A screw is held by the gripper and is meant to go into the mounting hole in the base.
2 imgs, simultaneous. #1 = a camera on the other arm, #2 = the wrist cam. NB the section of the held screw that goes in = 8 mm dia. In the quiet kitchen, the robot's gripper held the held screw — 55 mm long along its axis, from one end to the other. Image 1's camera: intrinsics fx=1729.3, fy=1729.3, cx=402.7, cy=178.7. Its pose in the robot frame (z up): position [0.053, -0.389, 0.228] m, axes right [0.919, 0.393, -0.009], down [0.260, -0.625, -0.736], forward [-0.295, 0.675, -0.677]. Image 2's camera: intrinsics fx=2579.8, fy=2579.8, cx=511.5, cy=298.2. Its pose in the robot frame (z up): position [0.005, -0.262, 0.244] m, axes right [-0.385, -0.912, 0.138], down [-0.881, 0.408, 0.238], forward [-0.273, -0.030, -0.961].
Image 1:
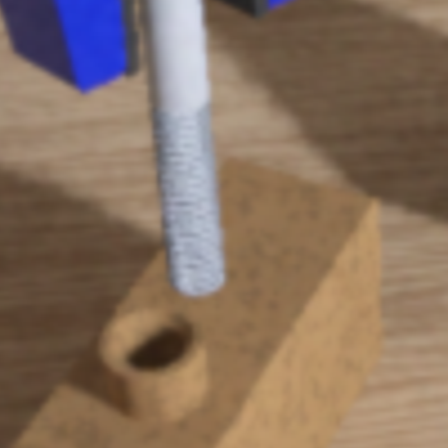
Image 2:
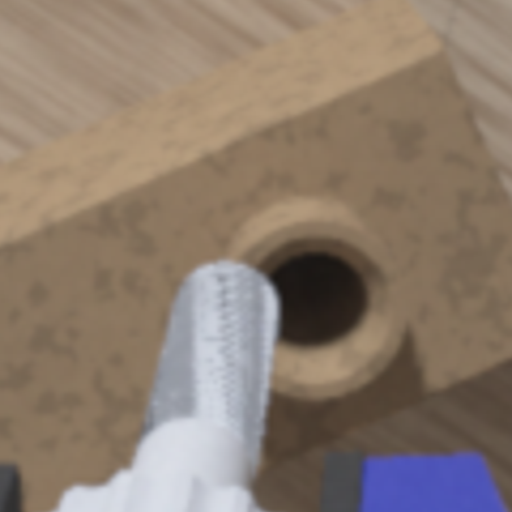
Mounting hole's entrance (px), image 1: (151, 339)
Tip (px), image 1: (196, 279)
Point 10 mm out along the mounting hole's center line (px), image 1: (143, 290)
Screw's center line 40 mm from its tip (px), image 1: (171, 22)
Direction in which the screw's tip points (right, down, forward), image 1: [0.02, 0.84, 0.55]
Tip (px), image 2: (227, 309)
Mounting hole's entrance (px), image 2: (316, 310)
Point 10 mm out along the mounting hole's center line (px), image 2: (324, 342)
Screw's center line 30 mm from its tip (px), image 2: (192, 479)
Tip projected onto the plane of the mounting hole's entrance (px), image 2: (223, 282)
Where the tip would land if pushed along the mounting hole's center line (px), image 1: (202, 322)

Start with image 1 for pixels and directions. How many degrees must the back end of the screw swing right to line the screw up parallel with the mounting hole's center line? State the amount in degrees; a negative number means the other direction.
-1

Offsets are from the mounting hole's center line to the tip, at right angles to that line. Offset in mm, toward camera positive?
-1.8 mm

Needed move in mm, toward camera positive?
1.8 mm

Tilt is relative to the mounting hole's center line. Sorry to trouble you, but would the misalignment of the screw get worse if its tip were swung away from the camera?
No

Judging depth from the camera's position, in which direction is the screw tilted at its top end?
Away from the camera's position

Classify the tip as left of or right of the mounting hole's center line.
Right
